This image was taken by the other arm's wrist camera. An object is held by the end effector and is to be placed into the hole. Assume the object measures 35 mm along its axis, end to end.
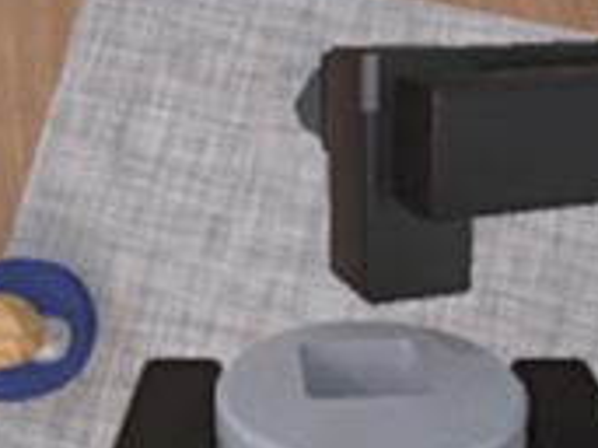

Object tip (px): [397, 284]
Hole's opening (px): [362, 366]
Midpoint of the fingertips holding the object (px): [367, 125]
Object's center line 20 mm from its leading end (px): [398, 152]
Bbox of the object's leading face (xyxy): [333, 266, 466, 306]
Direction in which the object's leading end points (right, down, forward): [0.01, 0.99, 0.15]
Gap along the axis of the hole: 10.1 mm
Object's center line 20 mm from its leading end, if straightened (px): [399, 153]
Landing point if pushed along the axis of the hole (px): [396, 348]
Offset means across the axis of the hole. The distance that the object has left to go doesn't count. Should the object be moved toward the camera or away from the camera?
toward the camera
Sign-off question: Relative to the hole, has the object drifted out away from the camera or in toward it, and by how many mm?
Out away from the camera, 6.4 mm
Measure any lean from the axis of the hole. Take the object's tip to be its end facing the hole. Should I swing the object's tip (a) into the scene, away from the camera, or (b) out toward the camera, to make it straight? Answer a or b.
a
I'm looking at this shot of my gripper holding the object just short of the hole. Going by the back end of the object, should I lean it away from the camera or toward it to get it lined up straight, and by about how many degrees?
Toward the camera, 3.1°
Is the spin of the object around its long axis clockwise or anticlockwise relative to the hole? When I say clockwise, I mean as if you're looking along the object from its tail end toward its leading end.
Anticlockwise
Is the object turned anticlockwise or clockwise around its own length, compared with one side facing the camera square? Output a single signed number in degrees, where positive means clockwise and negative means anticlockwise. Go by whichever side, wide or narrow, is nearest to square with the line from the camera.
-24.1
